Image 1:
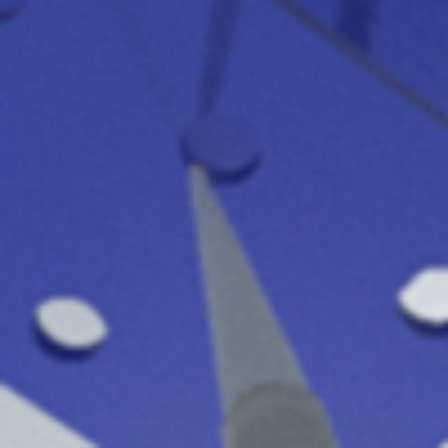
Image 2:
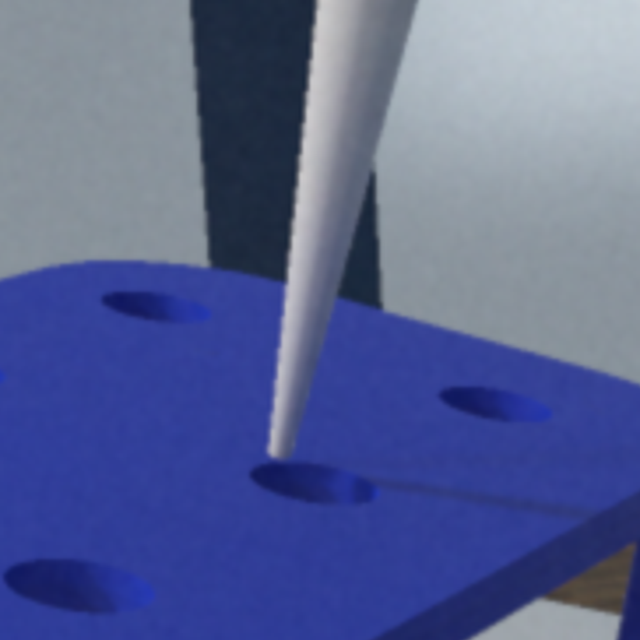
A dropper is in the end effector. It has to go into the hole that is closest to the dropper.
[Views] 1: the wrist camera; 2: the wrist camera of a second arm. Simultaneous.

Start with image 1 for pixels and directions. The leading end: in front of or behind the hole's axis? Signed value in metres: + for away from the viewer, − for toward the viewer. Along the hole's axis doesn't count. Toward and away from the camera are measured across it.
0.0029

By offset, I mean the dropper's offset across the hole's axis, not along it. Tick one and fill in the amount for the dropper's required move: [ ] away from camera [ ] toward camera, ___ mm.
Toward camera, 2.9 mm

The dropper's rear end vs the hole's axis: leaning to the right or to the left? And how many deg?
Right, 14°

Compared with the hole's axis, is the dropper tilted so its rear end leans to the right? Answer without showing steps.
Yes

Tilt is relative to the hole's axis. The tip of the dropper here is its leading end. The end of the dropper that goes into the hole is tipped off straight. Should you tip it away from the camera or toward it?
toward

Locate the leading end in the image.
(195, 171)

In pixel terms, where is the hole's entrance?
(220, 149)

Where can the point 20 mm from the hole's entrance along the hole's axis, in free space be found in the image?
(201, 229)

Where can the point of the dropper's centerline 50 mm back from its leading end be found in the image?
(270, 413)

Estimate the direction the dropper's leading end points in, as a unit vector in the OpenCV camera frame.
[-0.08, -0.55, 0.83]

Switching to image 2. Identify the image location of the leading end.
(280, 452)

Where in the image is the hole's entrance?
(314, 483)

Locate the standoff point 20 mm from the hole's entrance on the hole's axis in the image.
(354, 218)

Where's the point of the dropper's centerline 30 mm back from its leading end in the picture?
(351, 83)

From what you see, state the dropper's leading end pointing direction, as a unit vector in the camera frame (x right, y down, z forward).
[-0.19, 0.76, 0.62]

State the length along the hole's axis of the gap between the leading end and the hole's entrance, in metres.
0.0012 m

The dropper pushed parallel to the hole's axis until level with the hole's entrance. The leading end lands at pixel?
(278, 468)

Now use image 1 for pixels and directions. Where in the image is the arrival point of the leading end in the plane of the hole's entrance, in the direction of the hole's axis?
(197, 166)
